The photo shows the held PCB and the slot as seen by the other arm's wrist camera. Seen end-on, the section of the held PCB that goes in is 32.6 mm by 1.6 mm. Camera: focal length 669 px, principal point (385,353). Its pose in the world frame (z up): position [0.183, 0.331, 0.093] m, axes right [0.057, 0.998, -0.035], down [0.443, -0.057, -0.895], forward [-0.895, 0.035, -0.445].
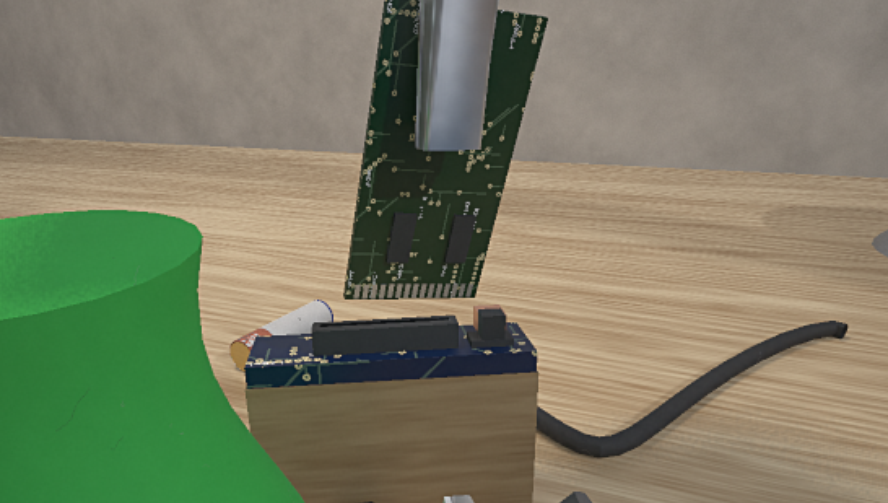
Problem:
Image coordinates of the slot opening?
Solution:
(384,322)

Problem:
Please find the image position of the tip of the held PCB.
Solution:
(410,297)

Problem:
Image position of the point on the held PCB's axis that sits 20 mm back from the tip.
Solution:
(427,217)

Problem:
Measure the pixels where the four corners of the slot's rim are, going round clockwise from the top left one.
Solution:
(319,324), (448,317), (449,320), (319,327)

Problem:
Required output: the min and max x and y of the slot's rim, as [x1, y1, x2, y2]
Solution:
[319, 317, 449, 327]

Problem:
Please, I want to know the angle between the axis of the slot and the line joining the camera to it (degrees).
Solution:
71

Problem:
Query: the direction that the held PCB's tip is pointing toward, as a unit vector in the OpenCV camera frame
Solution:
[-0.16, 0.82, 0.54]

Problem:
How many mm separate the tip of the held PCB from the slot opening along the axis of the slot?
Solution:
9.8 mm

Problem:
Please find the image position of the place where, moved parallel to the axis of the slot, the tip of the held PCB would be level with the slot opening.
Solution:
(412,337)

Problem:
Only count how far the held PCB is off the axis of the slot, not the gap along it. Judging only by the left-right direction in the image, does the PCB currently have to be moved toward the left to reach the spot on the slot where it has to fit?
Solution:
Yes

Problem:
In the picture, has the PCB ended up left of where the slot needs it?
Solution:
No

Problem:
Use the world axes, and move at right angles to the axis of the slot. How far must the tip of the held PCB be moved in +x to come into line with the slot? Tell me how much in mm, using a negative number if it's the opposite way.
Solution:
-12.0

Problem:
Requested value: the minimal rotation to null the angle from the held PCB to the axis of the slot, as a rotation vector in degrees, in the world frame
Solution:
[11, -12, 1]

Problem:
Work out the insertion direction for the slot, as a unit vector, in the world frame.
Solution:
[0.09, 0.00, -1.00]

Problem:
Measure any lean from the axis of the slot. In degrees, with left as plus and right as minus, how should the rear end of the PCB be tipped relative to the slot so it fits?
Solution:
+11°

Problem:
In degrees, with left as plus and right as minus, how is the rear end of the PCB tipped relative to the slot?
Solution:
-11°

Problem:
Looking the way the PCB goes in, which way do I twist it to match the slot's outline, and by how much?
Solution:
Clockwise, 15°

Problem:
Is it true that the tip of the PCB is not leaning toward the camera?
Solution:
Yes

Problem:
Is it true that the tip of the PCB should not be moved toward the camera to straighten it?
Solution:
No

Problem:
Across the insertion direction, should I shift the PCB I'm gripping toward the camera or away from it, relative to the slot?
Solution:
I should shift it away from the camera.

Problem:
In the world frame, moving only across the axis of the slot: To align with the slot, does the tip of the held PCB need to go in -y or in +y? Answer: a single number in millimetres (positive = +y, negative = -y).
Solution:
-6.0
